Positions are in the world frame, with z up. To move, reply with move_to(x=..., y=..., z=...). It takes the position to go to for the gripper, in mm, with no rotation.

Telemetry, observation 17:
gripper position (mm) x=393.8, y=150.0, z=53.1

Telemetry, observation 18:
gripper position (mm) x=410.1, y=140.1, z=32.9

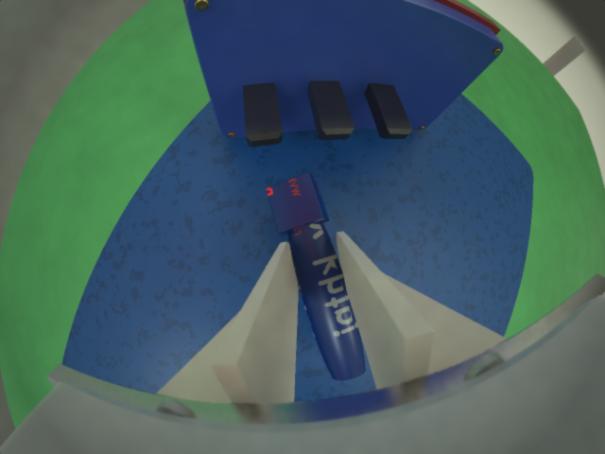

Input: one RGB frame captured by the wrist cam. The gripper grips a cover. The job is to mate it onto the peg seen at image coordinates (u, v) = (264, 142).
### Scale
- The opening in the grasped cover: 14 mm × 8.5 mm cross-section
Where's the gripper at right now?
x=410.1, y=140.1, z=32.9
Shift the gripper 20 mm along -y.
move_to(x=410.1, y=120.1, z=32.9)
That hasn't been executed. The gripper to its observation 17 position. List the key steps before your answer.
Now at x=410.1, y=140.1, z=32.9
Move by x=-16.3, y=9.9, z=20.2
x: 410.1 - 16.3 = 393.8
y: 140.1 + 9.9 = 150.0
z: 32.9 + 20.2 = 53.1
Answer: move_to(x=393.8, y=150.0, z=53.1)
